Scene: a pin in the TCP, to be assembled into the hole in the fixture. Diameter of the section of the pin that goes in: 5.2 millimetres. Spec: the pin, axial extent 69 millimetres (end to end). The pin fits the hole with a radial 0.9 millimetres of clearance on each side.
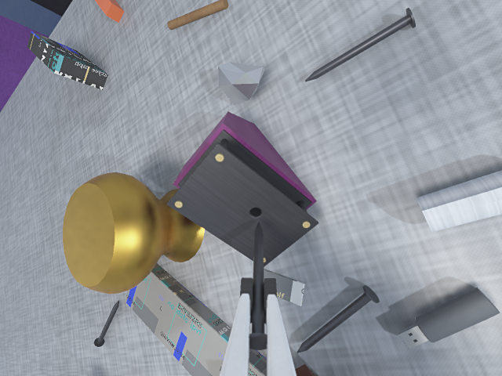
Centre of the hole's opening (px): (255, 212)
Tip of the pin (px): (258, 222)
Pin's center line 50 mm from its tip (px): (258, 298)
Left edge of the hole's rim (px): (250, 212)
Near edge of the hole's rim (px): (255, 208)
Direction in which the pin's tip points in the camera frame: [0.03, -0.57, 0.82]
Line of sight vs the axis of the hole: 34.7 deg
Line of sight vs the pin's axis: 42.0 deg
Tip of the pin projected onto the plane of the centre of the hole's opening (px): (258, 218)
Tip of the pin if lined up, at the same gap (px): (255, 217)
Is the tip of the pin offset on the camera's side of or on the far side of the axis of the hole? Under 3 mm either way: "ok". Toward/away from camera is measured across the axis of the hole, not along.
Far side
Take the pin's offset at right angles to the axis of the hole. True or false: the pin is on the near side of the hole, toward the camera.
False
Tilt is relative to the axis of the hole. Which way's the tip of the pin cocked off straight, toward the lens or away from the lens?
Toward
